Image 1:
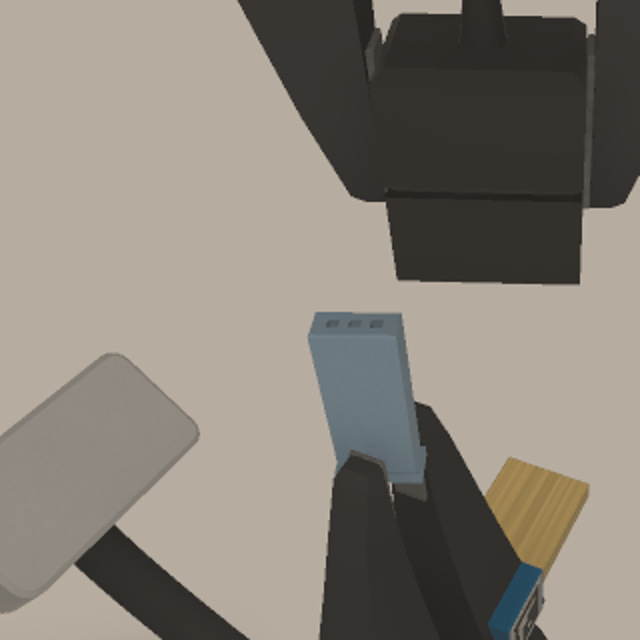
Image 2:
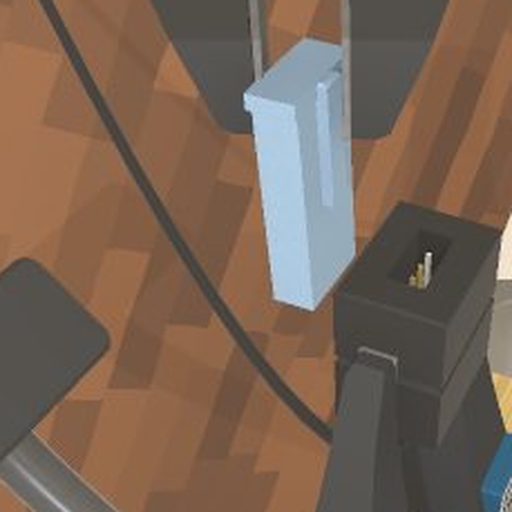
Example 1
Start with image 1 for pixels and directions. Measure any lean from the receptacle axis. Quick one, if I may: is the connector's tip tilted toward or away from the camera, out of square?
Away

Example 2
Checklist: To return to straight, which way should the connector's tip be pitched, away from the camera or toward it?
The tip should be pitched 2.0° toward the camera.

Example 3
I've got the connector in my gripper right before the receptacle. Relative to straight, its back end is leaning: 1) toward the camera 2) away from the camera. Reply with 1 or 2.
1

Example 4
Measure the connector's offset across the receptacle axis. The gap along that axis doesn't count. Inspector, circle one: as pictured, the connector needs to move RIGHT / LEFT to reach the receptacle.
Right

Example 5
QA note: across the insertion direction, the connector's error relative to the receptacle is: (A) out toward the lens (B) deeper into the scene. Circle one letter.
A

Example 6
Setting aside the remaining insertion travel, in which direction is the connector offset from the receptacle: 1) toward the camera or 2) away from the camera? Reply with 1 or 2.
1

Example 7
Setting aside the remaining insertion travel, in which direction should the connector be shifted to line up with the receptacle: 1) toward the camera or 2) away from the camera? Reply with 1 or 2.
2
